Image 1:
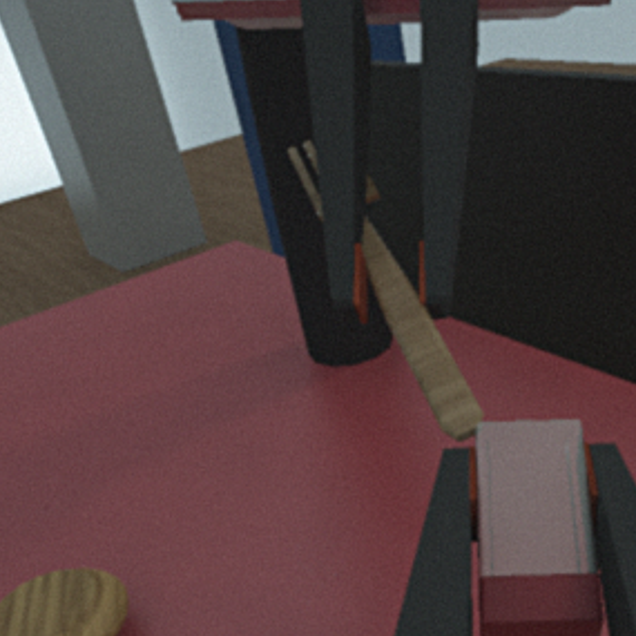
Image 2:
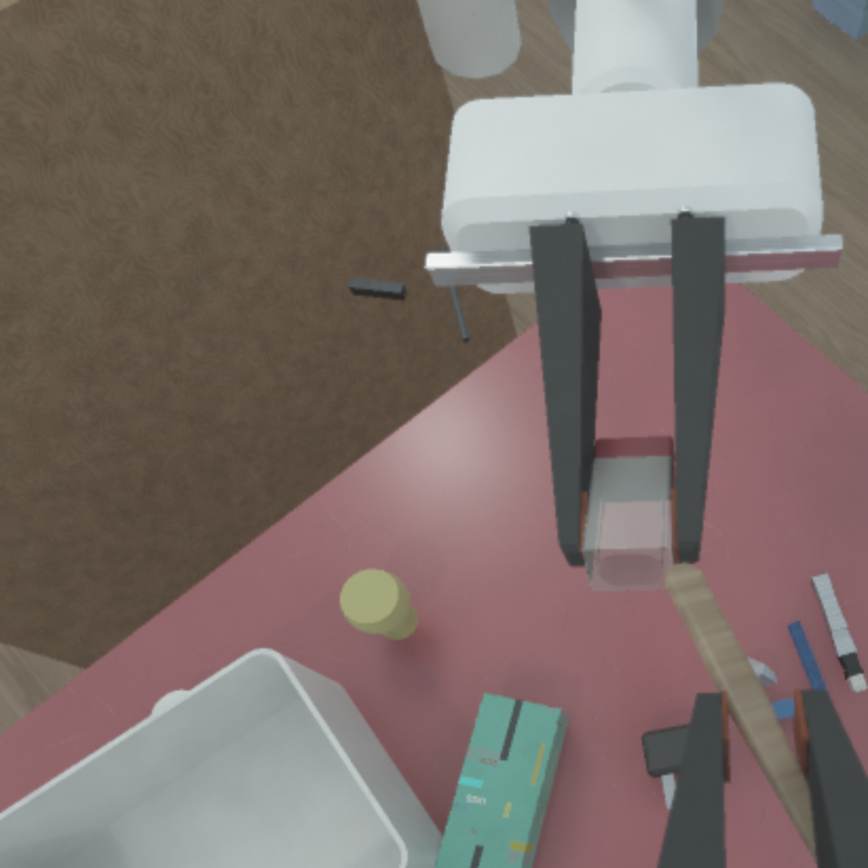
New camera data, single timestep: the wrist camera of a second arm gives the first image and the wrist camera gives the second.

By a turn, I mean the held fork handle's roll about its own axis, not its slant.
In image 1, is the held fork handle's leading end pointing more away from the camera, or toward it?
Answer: Toward
